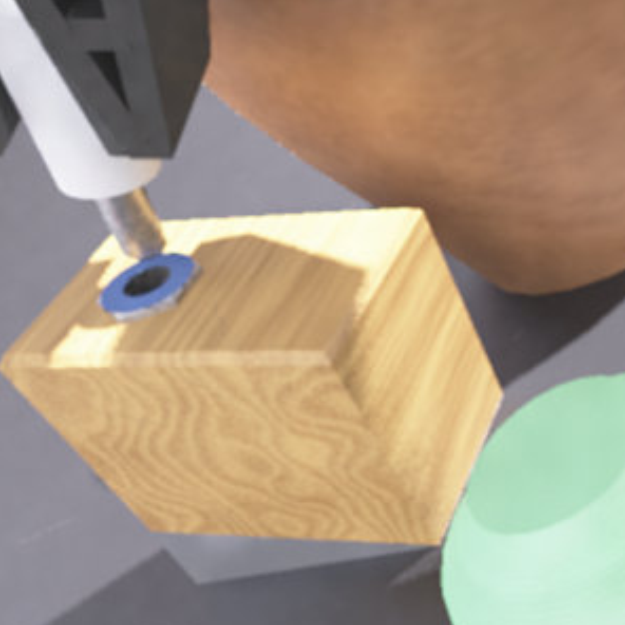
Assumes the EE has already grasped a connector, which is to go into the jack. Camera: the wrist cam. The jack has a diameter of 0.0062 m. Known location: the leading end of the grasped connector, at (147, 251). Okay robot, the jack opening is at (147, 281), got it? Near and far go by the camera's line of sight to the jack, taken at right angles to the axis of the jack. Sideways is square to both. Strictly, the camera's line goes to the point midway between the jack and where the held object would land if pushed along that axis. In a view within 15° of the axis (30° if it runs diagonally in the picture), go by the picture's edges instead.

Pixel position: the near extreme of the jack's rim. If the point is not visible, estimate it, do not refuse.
(154, 291)
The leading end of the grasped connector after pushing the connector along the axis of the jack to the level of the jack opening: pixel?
(157, 265)
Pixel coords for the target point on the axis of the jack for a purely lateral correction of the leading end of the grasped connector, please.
(137, 267)
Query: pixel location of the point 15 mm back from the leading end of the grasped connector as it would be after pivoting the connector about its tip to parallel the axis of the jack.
(70, 142)
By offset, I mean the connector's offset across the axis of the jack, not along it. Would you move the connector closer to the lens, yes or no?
Yes
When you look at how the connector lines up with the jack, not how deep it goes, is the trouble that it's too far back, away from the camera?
Yes
